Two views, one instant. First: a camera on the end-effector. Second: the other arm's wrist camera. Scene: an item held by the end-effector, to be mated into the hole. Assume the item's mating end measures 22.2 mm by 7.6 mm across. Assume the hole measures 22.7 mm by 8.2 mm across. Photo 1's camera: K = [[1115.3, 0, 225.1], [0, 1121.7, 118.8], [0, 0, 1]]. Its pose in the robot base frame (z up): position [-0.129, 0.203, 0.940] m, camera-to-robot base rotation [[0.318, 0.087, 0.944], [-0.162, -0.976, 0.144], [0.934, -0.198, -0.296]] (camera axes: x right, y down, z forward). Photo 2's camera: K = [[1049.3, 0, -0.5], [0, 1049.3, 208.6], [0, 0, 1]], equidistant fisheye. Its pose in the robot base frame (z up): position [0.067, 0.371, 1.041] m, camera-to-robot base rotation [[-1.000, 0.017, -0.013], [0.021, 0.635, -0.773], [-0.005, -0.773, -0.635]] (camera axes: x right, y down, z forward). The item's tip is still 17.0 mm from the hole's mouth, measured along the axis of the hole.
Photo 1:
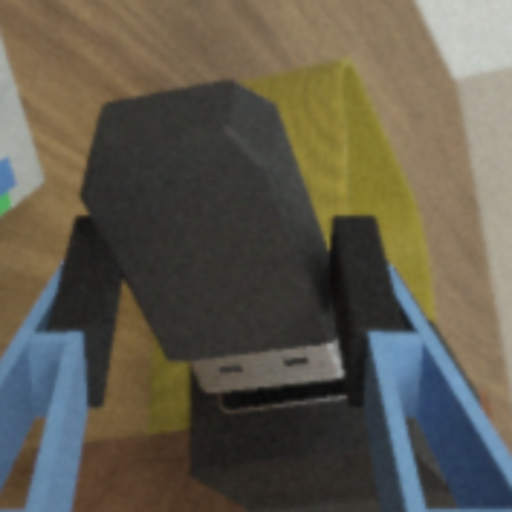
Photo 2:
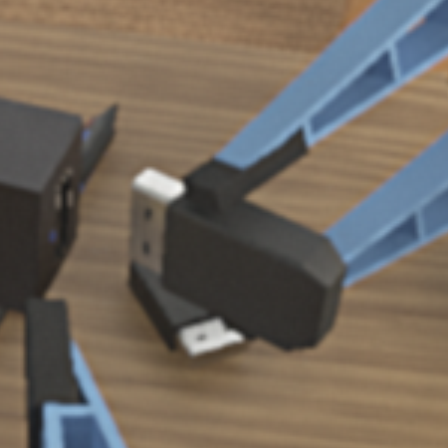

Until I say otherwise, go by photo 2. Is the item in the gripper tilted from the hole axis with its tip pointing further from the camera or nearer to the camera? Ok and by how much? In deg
17° further
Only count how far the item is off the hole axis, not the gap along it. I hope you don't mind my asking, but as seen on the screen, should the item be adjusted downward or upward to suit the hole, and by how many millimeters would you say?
Downward, 5.0 mm
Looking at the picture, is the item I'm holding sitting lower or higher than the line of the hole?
higher
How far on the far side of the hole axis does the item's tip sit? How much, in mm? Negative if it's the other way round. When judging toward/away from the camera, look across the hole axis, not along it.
+0.3
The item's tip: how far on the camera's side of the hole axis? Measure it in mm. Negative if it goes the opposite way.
-0.3
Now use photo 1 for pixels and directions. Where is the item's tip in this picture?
(274, 365)
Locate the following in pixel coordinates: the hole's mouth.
(286, 378)
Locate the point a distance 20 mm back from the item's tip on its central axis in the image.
(234, 276)
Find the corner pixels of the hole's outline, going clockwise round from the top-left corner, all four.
(220, 363), (351, 344), (355, 394), (221, 411)
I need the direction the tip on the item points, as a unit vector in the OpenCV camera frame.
[0.30, 0.74, 0.60]
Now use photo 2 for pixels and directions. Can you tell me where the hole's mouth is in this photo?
(62, 217)
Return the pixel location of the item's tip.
(139, 214)
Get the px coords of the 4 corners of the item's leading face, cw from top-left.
(130, 182), (150, 166), (146, 243), (127, 259)
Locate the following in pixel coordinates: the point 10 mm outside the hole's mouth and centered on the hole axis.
(103, 228)
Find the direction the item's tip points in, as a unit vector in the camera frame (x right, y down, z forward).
[-0.74, -0.39, 0.55]
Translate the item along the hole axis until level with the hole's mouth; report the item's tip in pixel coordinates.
(68, 196)
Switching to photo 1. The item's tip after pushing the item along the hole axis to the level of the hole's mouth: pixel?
(308, 396)
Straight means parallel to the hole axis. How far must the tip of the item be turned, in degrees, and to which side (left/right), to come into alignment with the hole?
2 degrees, right
